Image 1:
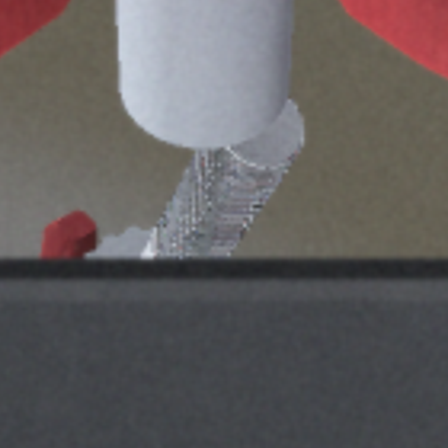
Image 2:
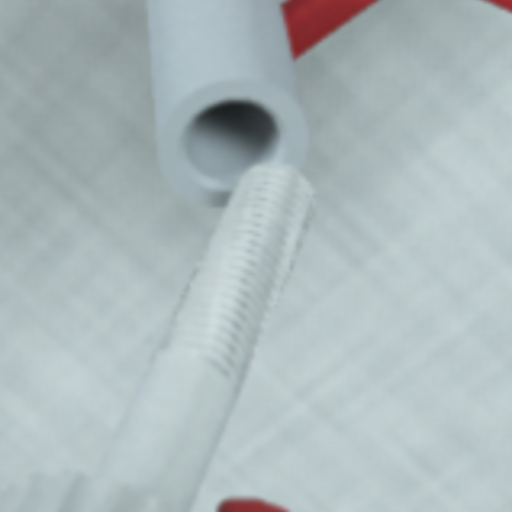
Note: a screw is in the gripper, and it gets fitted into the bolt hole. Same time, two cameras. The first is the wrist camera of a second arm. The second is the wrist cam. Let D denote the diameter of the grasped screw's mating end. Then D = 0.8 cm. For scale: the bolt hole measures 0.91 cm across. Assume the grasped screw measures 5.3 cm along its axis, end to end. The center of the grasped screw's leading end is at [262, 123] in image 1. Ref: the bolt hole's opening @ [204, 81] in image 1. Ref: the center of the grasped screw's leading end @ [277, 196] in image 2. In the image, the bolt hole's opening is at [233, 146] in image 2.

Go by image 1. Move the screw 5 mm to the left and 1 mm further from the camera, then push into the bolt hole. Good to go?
Not yet. Tilt the screw's tail end 14° to the right and 16° nearer to the camera, pivoting on its tip. Then make that move, and guide it straight in.
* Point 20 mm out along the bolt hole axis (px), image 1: [204, 235]
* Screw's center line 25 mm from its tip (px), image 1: [195, 235]
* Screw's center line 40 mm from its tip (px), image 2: [140, 496]
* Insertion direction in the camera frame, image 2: [0.01, -0.71, 0.71]
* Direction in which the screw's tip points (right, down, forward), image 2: [0.36, -0.67, 0.65]
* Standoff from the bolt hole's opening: 4 mm
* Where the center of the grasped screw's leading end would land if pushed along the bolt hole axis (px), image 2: [272, 171]
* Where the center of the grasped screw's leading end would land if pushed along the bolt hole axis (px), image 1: [263, 89]
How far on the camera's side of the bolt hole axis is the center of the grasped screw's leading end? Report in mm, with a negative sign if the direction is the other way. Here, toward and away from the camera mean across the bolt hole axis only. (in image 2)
-4
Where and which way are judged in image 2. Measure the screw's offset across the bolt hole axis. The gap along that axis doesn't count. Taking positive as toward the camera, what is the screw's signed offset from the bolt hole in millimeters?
-4 mm
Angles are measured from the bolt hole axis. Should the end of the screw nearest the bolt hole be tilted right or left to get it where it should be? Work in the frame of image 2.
left
